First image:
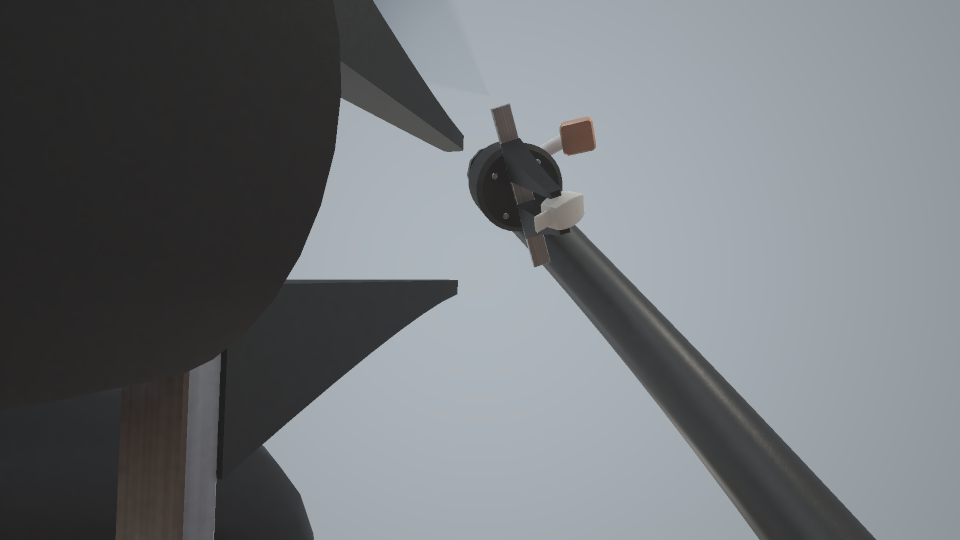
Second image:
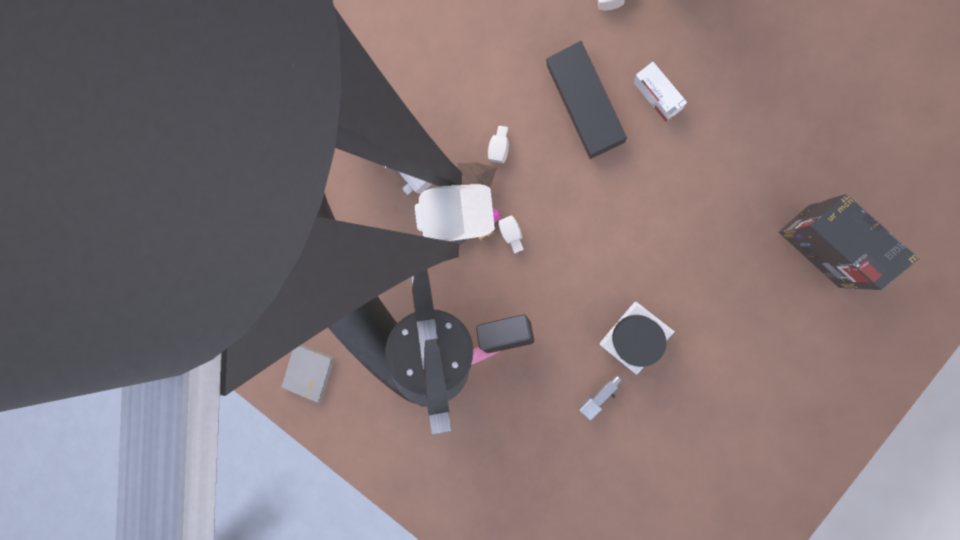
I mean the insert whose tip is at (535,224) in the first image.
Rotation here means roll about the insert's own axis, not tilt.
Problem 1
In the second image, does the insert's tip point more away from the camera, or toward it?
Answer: Away
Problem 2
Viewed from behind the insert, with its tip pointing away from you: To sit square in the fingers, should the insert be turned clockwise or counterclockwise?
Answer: Clockwise
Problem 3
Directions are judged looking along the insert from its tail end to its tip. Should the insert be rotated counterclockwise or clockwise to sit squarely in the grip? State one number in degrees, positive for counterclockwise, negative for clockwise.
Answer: -10.8
